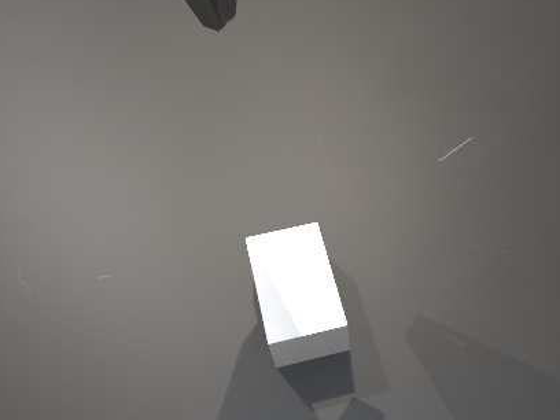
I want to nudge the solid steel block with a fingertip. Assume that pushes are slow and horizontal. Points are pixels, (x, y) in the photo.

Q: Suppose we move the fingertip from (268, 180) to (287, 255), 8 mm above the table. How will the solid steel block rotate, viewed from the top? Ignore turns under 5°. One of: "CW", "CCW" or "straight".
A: straight
